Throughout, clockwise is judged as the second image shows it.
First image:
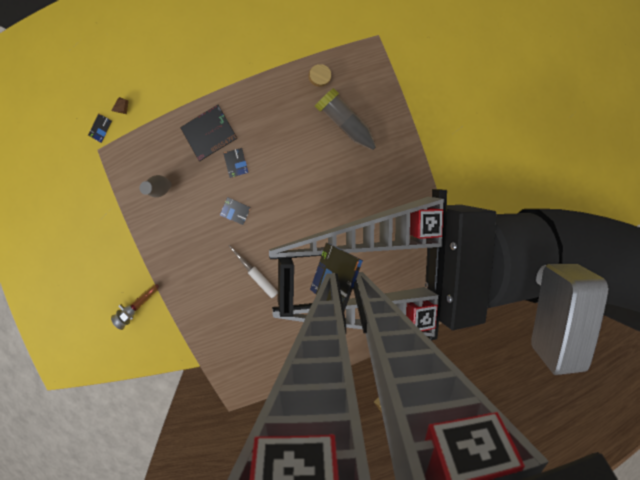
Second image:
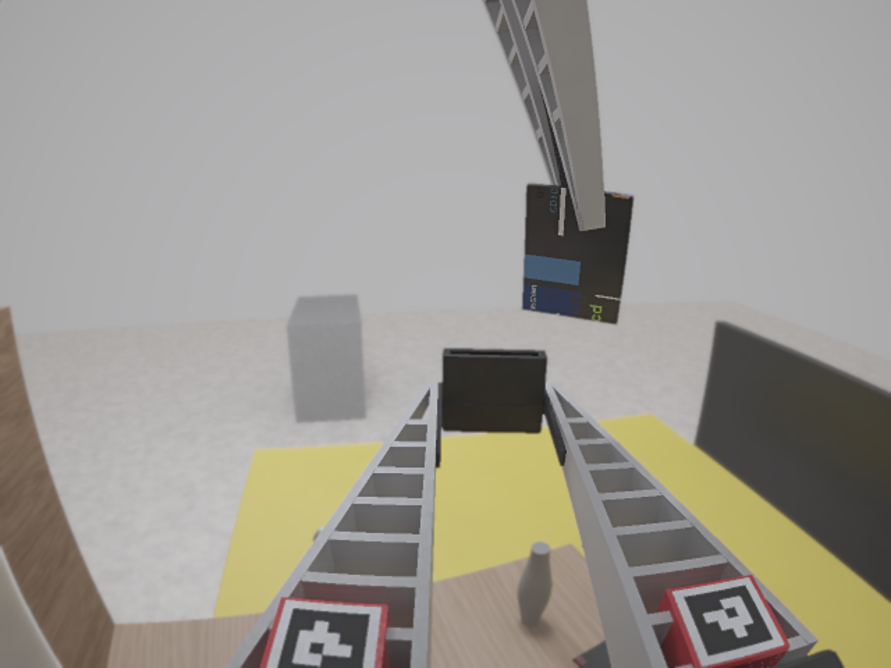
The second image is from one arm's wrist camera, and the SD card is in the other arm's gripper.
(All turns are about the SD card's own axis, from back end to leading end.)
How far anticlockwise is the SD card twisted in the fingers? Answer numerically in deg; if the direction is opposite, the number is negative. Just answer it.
-23

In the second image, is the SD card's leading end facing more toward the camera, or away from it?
Away
